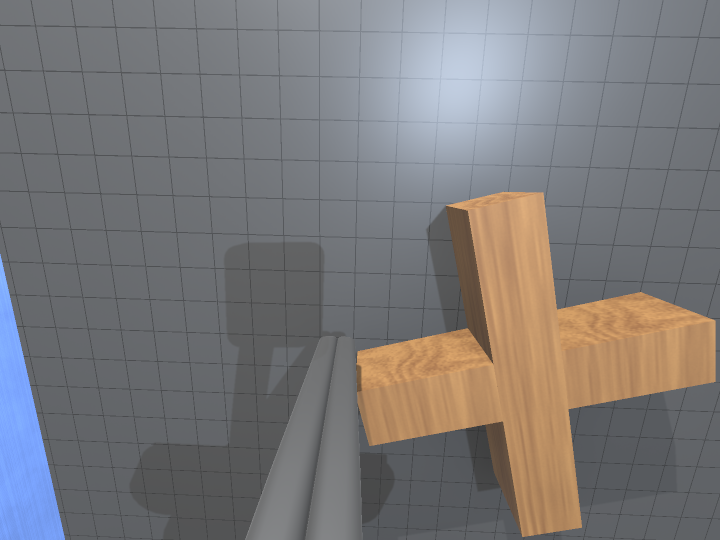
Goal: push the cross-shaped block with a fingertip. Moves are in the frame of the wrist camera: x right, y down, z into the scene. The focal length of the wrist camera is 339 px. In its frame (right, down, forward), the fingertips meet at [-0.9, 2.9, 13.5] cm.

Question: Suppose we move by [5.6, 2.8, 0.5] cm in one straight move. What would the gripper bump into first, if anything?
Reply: The cross-shaped block

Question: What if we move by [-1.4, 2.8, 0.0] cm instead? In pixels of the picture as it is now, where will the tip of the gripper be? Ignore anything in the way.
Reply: [303, 413]

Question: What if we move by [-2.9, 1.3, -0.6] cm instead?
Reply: [260, 380]

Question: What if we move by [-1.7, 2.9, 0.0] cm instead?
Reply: [295, 415]

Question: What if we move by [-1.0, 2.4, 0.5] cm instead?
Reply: [314, 399]

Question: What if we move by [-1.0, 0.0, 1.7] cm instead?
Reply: [318, 335]
